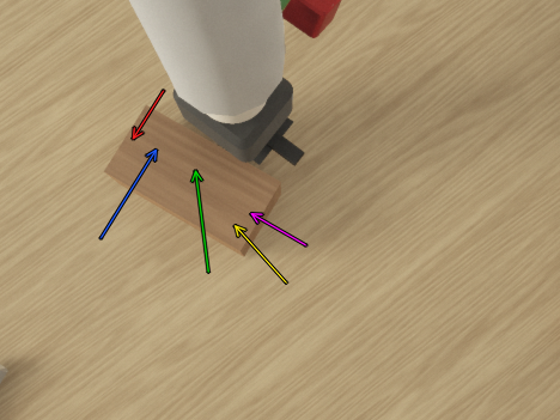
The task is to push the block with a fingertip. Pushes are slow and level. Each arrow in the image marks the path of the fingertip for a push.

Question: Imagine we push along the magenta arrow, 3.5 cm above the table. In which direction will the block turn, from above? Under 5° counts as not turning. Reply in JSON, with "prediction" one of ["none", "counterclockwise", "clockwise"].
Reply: {"prediction": "none"}
